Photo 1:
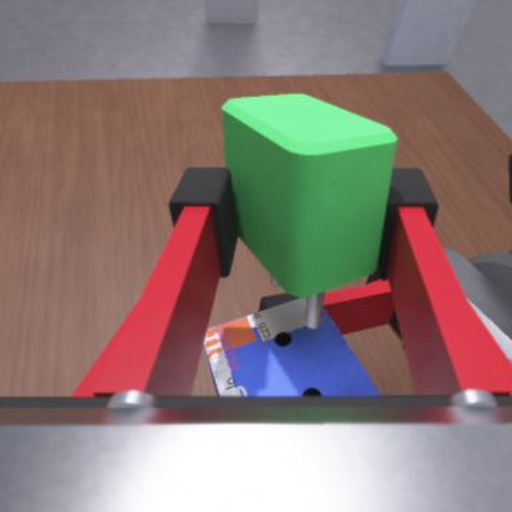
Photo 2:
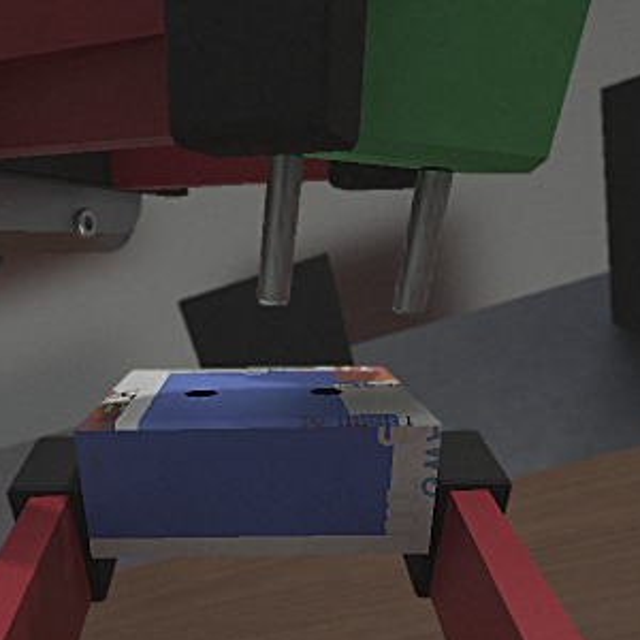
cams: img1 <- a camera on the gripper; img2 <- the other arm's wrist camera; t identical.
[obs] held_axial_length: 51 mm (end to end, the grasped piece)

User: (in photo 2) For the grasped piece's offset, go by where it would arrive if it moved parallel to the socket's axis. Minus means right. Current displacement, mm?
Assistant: -11 mm

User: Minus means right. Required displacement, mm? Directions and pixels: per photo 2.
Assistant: 11 mm

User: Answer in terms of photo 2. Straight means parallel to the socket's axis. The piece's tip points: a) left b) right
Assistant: a

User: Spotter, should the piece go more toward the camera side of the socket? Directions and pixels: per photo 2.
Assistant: No

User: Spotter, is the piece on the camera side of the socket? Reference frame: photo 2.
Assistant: Yes

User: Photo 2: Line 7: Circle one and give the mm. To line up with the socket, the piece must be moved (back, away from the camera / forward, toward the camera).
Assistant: Back, away from the camera, 3 mm

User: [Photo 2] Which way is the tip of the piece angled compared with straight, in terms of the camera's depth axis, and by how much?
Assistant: Away from the camera, 4°

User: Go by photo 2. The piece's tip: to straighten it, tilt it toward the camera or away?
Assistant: Toward, by 4°.
